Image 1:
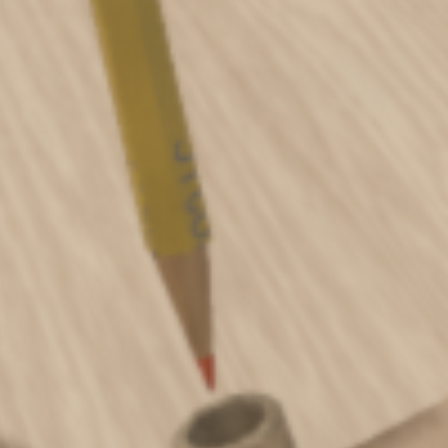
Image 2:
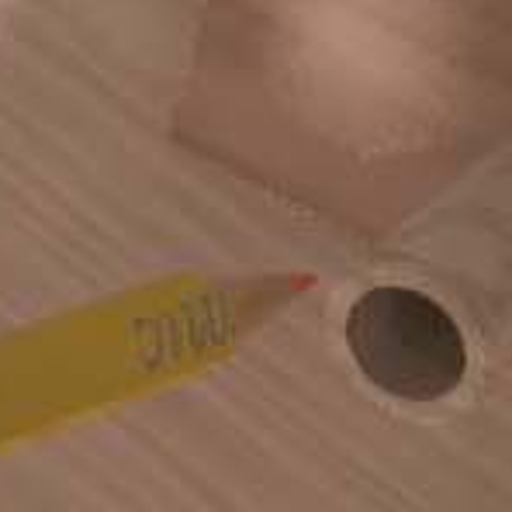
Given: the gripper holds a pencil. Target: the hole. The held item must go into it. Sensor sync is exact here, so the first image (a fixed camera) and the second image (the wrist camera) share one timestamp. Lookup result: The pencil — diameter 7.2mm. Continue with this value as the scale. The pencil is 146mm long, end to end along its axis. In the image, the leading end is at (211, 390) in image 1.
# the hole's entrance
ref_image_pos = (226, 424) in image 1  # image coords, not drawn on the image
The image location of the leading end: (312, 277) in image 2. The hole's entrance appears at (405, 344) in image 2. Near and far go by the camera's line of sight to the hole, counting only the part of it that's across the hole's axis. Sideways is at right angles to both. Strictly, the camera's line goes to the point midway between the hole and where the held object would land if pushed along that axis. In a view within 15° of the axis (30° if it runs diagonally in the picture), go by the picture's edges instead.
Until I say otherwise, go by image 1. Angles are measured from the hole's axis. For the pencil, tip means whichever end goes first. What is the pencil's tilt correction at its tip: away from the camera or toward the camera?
The tip needs 8° away from the camera.

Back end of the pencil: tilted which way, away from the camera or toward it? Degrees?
Away from the camera, 8°

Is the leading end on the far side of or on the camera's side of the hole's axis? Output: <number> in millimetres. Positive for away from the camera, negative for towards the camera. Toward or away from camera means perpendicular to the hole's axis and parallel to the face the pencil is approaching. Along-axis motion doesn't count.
7.4

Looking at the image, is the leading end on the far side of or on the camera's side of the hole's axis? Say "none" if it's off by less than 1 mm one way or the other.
far side
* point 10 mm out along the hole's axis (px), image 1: (194, 343)
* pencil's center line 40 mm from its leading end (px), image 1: (130, 25)
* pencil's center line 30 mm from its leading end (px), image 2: (81, 363)
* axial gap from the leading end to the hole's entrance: 0.2 mm
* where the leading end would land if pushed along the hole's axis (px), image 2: (314, 276)
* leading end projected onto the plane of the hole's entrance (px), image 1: (212, 392)
